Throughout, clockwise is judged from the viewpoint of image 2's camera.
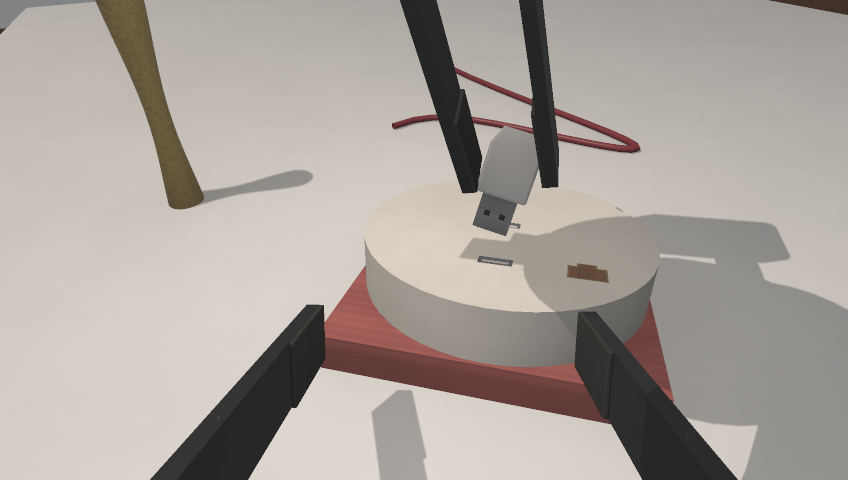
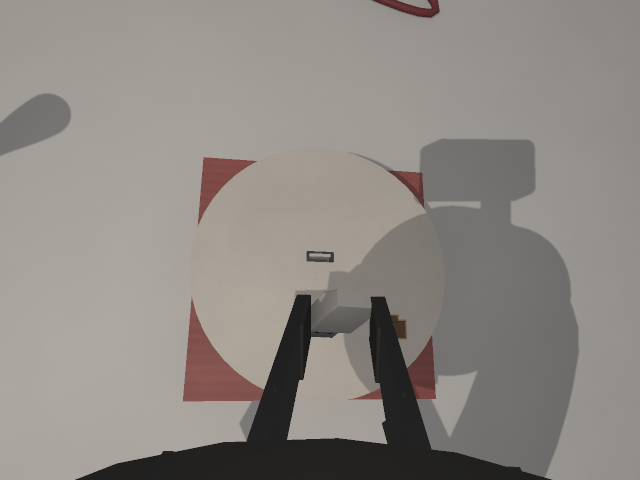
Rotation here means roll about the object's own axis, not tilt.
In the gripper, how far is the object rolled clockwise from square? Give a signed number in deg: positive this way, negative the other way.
-7
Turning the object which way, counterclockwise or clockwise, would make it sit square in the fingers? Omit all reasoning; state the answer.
Clockwise
